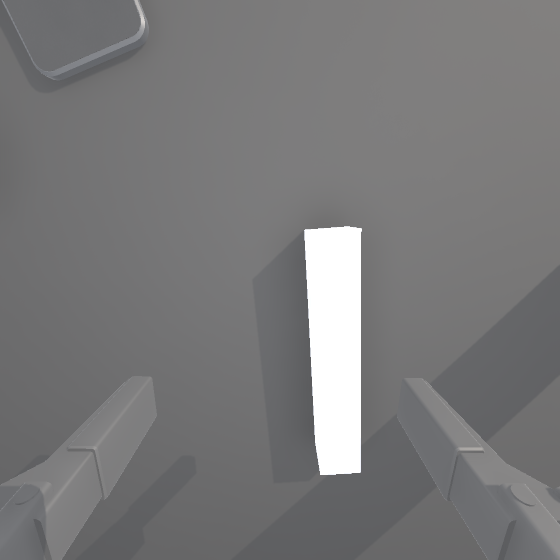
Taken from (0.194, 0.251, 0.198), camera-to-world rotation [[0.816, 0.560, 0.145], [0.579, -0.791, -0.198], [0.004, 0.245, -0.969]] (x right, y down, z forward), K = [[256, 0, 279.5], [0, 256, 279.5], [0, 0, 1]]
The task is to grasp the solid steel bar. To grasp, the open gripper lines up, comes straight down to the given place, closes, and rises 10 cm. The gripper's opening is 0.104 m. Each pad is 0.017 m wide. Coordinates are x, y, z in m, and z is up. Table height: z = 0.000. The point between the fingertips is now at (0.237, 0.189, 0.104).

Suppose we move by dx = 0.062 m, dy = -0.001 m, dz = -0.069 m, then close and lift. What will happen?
The fingers miss it, and close on air.
